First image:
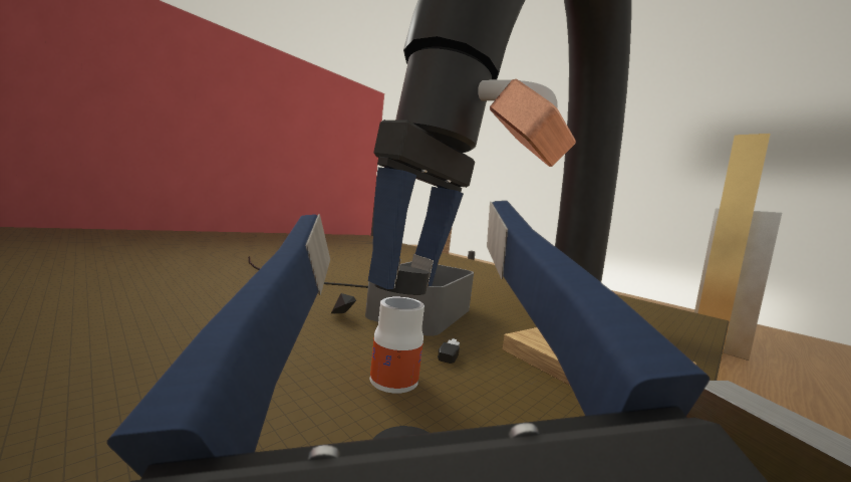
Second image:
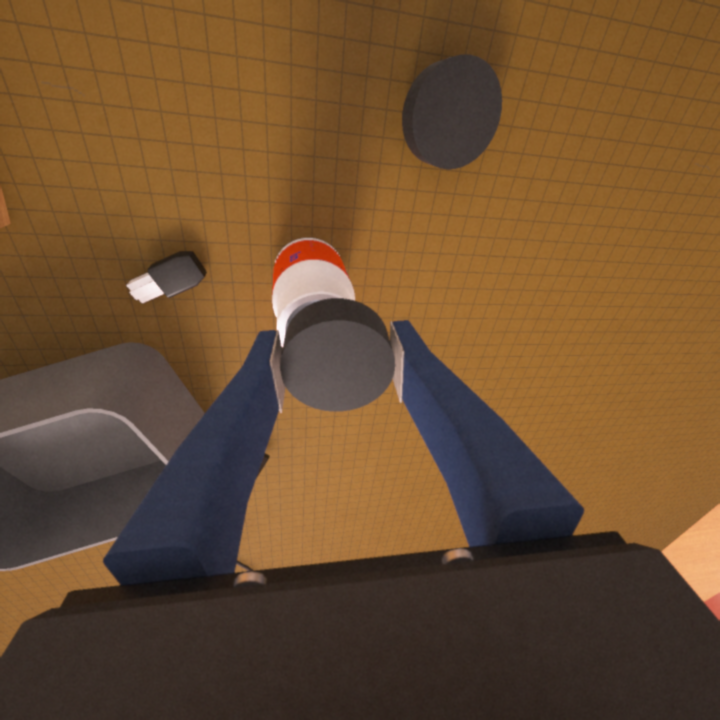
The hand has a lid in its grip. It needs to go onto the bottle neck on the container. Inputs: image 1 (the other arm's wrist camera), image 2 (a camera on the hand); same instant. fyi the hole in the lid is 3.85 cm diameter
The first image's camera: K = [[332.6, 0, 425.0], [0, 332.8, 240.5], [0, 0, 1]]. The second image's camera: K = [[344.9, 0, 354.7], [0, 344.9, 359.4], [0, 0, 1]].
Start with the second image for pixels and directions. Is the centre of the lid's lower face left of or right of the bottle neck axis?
Right

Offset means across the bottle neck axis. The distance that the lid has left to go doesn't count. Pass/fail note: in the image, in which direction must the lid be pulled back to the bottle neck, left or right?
Left

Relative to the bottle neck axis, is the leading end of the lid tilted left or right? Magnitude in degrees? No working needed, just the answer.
6 deg right

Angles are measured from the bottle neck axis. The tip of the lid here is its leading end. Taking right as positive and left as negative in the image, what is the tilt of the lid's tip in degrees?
6°
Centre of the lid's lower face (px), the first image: [400, 288]
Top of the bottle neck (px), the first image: [402, 303]
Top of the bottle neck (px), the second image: [319, 331]
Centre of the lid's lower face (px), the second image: [336, 344]
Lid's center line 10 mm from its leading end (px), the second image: [337, 359]
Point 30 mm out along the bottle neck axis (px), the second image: [327, 372]
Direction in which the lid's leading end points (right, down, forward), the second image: [-0.07, -0.59, 0.80]
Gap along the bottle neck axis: 13 mm
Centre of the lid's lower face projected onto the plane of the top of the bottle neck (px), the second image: [333, 328]
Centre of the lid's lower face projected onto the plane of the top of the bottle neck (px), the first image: [398, 304]

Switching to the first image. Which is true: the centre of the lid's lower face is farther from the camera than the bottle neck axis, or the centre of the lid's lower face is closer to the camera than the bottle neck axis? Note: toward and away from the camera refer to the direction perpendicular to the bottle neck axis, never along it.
Closer
